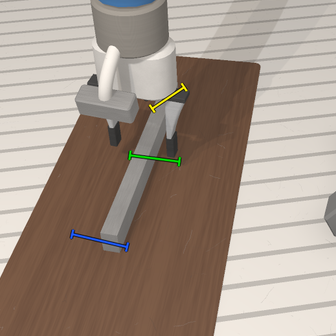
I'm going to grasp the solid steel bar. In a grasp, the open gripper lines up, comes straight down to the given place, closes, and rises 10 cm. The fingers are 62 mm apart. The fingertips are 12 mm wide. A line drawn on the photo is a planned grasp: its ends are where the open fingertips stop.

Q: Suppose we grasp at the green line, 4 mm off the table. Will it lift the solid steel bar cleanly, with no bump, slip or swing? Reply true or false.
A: true
